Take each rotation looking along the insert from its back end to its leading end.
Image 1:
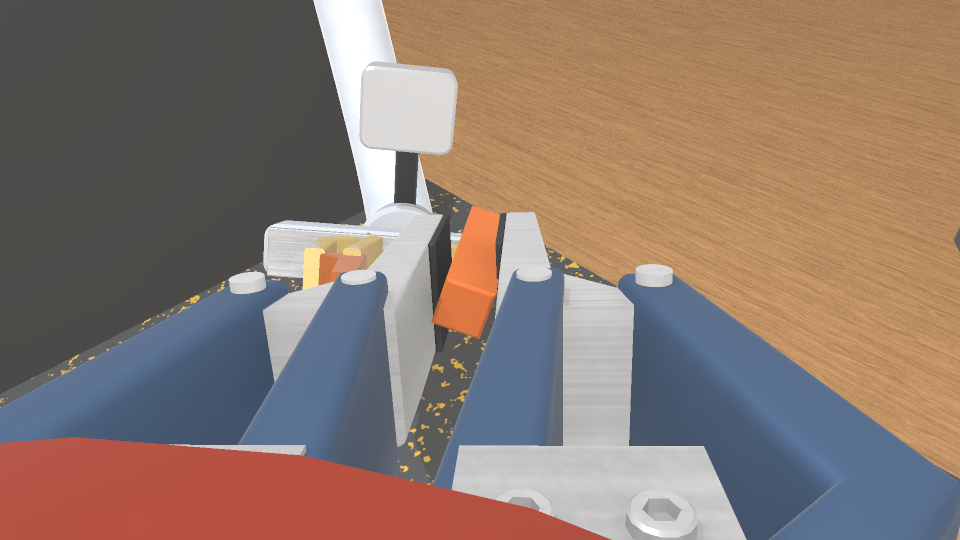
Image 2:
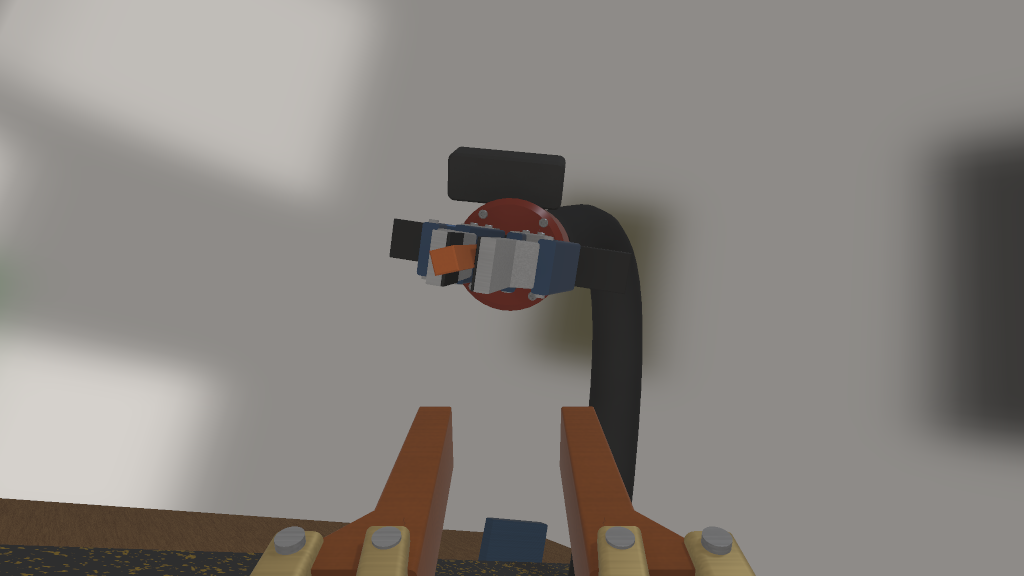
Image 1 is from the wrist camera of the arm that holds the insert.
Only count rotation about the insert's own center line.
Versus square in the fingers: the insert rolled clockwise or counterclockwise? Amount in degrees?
clockwise, 21 degrees

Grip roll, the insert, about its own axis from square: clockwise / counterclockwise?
clockwise
